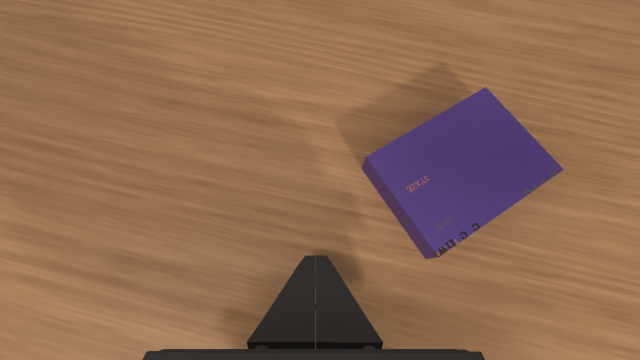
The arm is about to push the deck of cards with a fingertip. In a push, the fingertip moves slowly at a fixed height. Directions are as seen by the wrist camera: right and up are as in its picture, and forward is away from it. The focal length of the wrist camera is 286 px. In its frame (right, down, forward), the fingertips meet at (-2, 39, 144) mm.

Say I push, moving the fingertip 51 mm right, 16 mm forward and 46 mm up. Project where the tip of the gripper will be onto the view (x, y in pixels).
(406, 168)

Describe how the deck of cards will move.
It slides, and turns clockwise by about 5° (seen from above).

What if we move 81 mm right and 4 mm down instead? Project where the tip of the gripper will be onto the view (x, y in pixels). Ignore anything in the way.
(476, 266)

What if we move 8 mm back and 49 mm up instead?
(316, 158)
